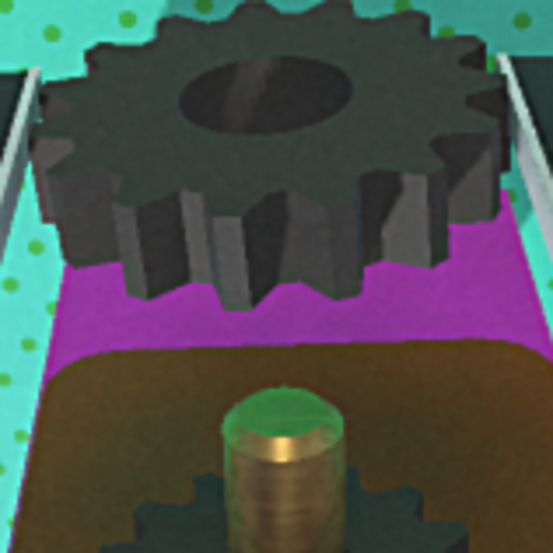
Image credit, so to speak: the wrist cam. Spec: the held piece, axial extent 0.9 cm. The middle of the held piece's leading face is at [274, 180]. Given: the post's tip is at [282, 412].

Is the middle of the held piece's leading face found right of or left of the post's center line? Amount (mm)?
0.1 mm left

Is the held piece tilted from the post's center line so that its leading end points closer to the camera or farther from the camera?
farther

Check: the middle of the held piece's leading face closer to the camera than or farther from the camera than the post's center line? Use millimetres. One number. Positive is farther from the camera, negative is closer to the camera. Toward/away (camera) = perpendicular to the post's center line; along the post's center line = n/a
-4.6

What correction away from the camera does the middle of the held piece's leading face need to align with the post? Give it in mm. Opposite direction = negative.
4.6

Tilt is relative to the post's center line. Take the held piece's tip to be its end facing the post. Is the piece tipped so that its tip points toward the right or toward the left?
Its tip points toward the right.

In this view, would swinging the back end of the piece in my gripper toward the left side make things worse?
Yes

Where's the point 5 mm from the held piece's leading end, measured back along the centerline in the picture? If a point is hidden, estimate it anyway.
[269, 132]

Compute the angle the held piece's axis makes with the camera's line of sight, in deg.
61

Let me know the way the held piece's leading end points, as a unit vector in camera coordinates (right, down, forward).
[0.08, 0.86, 0.51]

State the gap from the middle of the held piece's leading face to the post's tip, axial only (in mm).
28.9

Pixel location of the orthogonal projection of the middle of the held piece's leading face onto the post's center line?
[275, 158]

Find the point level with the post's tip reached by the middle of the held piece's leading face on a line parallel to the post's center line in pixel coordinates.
[282, 437]

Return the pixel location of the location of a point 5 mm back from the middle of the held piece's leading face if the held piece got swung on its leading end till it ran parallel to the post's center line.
[273, 130]
